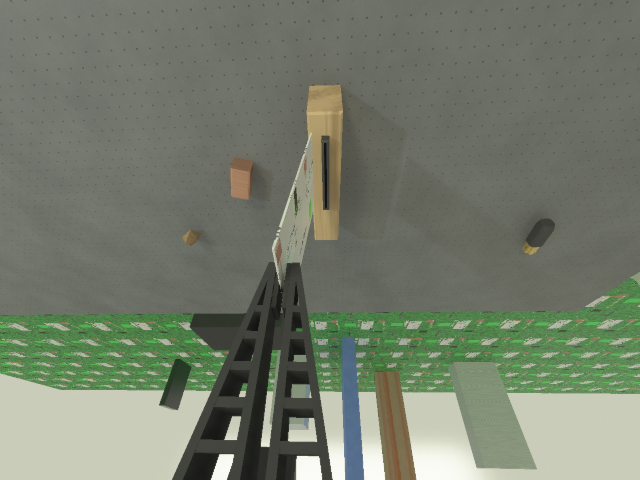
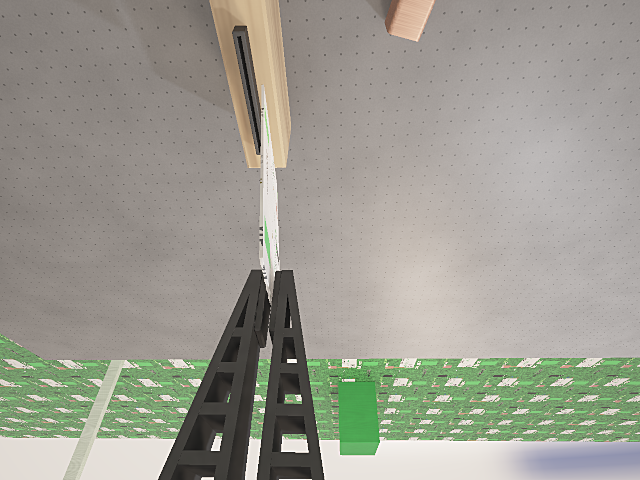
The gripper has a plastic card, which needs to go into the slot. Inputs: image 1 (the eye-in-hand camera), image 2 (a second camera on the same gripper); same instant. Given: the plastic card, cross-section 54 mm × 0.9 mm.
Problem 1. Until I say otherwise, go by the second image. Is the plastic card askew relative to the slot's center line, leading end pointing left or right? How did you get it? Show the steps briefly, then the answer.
Leading end at (270, 141)
50 mm back along its center line: (271, 222)
If it were straight, that would be at (255, 220)
The difference has a component of 15.9 px right
At about 2.74 px/mm, that's 15.9 / 2.74 = 5.8 mm
Its back end leans asin(5.8 / 50) = 7° that way, so its leading end points left
Answer: Left

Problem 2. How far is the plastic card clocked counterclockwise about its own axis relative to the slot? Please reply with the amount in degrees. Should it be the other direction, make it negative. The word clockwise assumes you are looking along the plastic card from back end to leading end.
-1

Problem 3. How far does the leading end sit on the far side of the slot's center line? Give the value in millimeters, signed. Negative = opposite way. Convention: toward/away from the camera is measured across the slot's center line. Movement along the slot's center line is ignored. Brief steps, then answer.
The second image: leading end at (270, 141), slot at (251, 102)
The first image: leading end at (312, 174), slot at (325, 179)
Let g be the gap along the axis, d the offset away from the second image's camera, and s the offset to the right in the second image
s ≈ 12.2 mm
In the second image it looks 13.1 mm out along the axis: 0.5 g + 0.86 d - 0.06 s = 13.1
In the first image it looks -3.4 mm out along the axis: 0.59 g - 0.76 d - 0.27 s = -3.4
Solving: g = 11.7 mm, d = 9.3 mm
Answer: +9.3

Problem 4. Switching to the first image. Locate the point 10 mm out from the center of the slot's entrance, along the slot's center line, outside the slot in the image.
(325, 188)

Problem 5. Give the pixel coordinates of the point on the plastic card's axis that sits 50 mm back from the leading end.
(297, 229)

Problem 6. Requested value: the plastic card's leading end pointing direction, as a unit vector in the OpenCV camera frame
[0.13, -0.73, 0.67]

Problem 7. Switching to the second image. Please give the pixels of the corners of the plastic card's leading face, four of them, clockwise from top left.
(262, 87), (264, 87), (276, 183), (275, 183)

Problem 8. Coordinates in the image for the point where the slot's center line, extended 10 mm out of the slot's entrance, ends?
(247, 113)

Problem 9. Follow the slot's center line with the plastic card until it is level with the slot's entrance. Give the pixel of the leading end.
(272, 127)

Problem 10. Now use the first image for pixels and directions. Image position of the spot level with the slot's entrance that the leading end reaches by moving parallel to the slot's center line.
(313, 163)

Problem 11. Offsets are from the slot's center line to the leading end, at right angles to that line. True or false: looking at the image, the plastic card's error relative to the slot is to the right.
False

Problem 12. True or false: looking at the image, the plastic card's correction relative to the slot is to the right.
True
